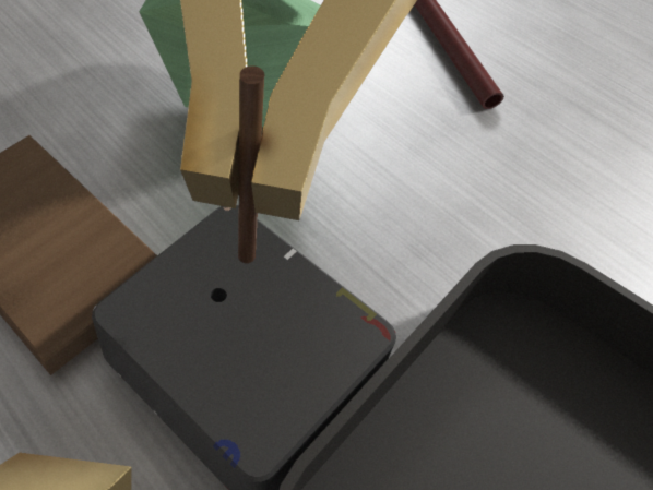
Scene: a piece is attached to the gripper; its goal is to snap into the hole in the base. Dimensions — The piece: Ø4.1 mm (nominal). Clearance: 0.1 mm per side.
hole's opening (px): (218,295)
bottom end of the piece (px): (246,255)
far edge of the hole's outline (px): (218,287)
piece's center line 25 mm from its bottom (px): (248,195)
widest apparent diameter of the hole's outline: 17 px
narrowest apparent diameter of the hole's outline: 14 px
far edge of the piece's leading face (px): (246,248)
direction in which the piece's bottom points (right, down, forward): [0.03, 0.57, 0.82]
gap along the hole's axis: 21.6 mm
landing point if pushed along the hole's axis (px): (244,301)
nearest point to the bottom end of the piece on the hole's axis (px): (218,249)
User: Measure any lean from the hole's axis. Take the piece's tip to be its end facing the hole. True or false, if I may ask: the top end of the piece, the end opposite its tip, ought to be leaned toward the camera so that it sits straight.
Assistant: False
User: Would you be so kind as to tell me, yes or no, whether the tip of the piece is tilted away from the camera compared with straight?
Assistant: Yes
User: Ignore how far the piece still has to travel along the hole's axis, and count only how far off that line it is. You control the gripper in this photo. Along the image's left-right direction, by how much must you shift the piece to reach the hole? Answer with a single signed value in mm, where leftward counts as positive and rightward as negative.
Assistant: +6.7 mm
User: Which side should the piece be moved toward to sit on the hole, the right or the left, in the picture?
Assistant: left
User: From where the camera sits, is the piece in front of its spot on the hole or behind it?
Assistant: in front
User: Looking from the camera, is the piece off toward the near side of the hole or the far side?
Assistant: Near side
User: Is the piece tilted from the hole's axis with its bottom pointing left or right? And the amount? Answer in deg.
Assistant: 1° right
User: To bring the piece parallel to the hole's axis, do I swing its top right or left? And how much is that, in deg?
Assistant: 1° right
